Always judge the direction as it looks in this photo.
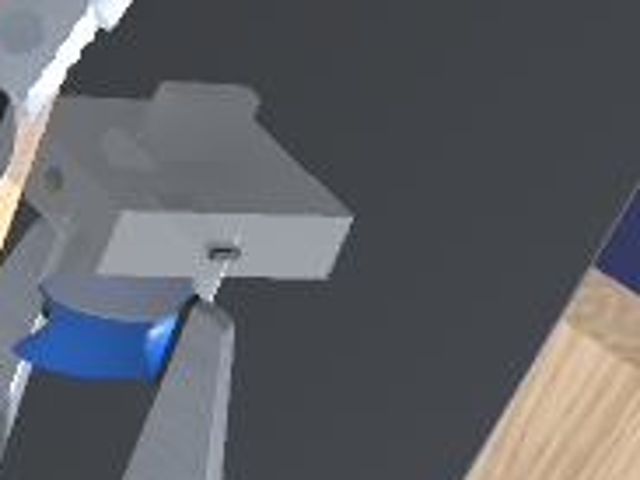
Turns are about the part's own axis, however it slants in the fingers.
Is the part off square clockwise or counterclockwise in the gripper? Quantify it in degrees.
clockwise, 30.6°
